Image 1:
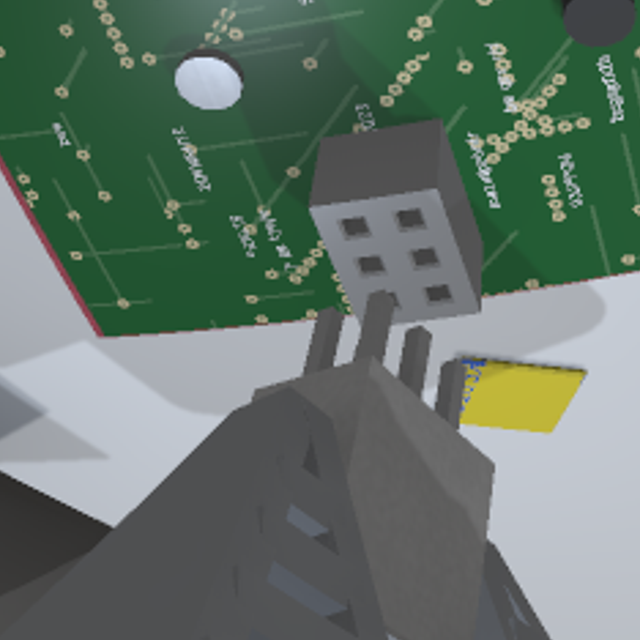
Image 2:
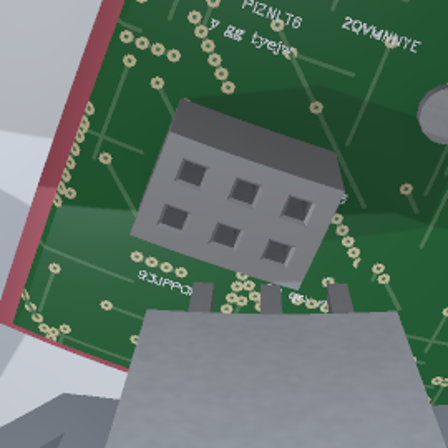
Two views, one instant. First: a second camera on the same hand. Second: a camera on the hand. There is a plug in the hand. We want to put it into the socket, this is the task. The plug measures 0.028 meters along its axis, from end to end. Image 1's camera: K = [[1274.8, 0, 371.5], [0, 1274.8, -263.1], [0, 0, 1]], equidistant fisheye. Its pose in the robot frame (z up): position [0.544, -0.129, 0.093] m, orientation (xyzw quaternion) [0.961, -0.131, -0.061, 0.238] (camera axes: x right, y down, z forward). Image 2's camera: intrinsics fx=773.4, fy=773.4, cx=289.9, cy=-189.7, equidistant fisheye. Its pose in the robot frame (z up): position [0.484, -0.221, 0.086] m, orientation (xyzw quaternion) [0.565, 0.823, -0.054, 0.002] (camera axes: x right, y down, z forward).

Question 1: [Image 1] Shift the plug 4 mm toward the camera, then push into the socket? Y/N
No. That move goes the wrong way. Swing the plug's tail end 4° right and 3° toward the camera, pivoting on its tip. Turn it 20° clockwise, as seen from its tail end. Shift the plug 4 mm away from the camera. Then guide it straight in.
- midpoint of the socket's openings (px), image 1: (397, 262)
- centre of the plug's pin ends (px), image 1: (393, 340)
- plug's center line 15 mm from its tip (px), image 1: (363, 493)
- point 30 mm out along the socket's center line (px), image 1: (369, 538)
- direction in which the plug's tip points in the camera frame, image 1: [0.16, -0.43, 0.89]
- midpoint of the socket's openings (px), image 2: (235, 215)
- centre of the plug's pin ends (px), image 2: (270, 319)
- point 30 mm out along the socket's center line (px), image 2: (220, 434)
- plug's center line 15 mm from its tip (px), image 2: (272, 431)
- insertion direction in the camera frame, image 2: [-0.03, 0.05, 1.00]
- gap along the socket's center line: 13 mm
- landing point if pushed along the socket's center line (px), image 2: (268, 242)
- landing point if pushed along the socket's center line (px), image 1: (403, 231)
